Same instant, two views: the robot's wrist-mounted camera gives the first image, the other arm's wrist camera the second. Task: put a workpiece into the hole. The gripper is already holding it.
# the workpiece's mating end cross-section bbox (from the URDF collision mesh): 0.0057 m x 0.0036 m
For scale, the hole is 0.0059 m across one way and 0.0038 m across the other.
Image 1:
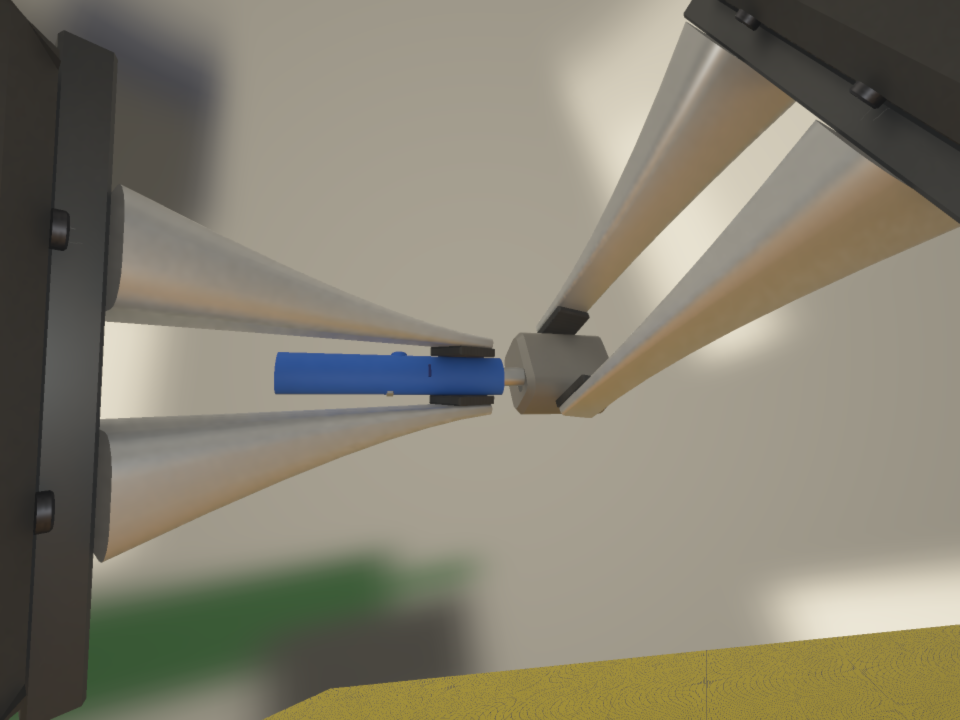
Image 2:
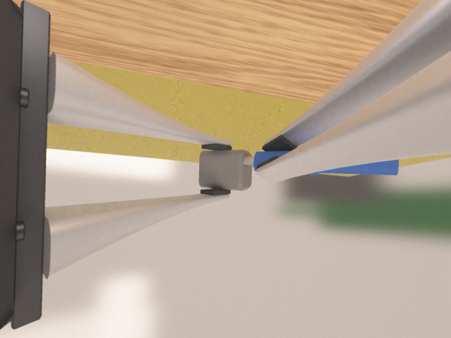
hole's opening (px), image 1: (519, 383)
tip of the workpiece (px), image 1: (522, 376)
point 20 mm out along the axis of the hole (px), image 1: (456, 382)
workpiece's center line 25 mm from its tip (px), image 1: (441, 375)
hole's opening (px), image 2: (246, 161)
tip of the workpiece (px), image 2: (244, 161)
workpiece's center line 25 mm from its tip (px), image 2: (288, 161)
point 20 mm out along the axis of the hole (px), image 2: (280, 161)
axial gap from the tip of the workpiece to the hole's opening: 0 mm
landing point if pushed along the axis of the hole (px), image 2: (244, 161)
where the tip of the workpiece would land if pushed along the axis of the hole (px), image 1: (523, 376)
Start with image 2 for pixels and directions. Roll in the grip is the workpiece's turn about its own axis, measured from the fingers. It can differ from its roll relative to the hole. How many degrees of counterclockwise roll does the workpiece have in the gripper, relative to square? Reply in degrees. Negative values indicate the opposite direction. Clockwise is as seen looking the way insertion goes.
20
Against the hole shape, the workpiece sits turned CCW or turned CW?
CW
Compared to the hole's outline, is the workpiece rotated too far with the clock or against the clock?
with
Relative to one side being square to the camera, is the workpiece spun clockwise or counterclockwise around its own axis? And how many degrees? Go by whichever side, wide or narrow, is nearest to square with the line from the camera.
Unclear from this view: somewhere between 36 degrees clockwise and 12 degrees counterclockwise. I'd look again from closer, or from another side.
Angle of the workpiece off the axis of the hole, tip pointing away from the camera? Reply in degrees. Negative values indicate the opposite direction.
0
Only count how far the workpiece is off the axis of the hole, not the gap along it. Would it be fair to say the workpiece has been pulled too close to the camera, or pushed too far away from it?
pulled
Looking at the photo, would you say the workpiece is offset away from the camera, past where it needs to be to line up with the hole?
No
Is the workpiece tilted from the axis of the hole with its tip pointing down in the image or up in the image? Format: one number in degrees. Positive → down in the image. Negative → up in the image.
0
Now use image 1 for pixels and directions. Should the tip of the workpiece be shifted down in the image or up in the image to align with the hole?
down
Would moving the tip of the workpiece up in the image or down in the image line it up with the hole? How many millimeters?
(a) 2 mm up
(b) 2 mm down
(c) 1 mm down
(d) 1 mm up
b
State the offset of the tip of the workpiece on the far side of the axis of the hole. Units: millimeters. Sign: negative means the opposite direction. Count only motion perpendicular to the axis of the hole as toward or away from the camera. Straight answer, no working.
-3
